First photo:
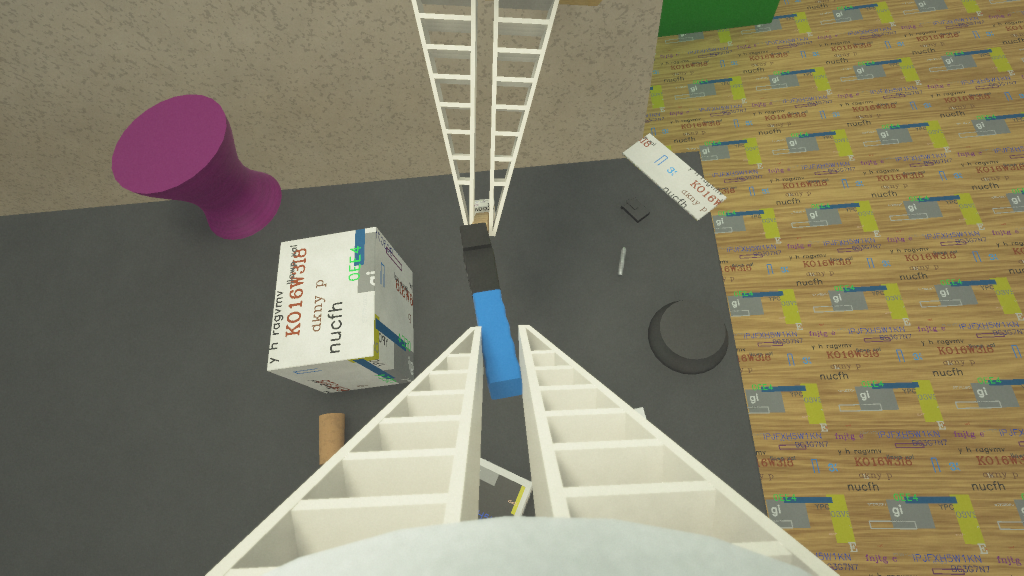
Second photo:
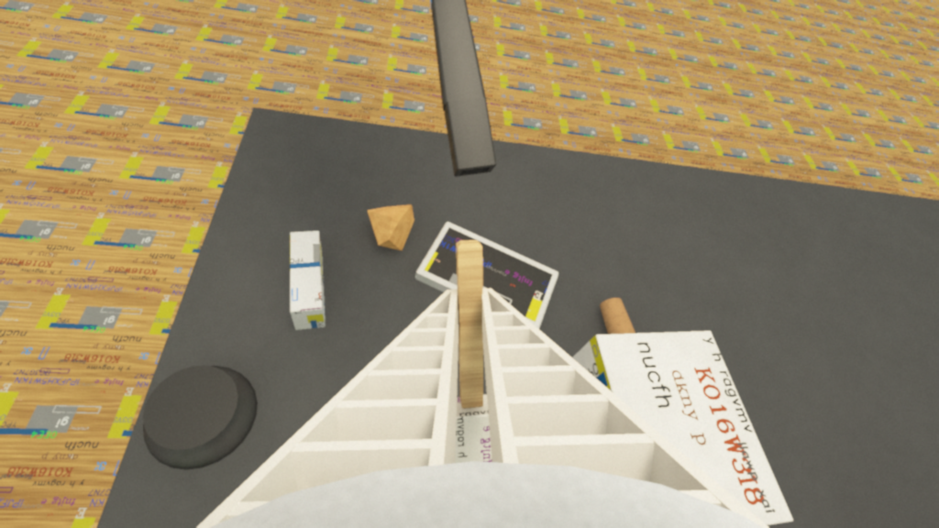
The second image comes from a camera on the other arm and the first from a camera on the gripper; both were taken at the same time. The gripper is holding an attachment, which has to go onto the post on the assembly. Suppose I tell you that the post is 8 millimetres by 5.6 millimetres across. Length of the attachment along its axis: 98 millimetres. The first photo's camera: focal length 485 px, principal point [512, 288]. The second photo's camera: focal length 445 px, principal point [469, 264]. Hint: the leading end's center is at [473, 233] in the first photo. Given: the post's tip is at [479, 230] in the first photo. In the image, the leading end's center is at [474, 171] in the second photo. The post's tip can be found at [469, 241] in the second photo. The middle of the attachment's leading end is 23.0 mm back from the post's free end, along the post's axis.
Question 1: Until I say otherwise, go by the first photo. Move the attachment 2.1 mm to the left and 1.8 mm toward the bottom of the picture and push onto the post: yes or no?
No. That move goes the wrong way. Swing the attachment's rear end 7° to the left and 20° toward the top of the picture, pivoting on its leading end. Move the attachment 2.1 mm to the right and 1.8 mm toward the bottom of the picture. Then push it straight on.
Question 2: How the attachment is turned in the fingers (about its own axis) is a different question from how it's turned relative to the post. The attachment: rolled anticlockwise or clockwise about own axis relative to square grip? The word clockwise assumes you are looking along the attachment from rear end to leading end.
anticlockwise
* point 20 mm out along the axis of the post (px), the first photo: [478, 236]
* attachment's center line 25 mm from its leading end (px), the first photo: [479, 261]
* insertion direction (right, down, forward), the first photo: [-0.04, -0.25, 0.97]
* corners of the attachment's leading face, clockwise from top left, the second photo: [457, 170], [497, 164], [491, 172], [454, 177]
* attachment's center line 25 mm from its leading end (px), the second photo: [462, 90]
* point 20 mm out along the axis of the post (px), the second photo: [468, 180]
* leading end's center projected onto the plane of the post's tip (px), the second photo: [475, 243]
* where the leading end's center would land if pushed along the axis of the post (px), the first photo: [475, 226]
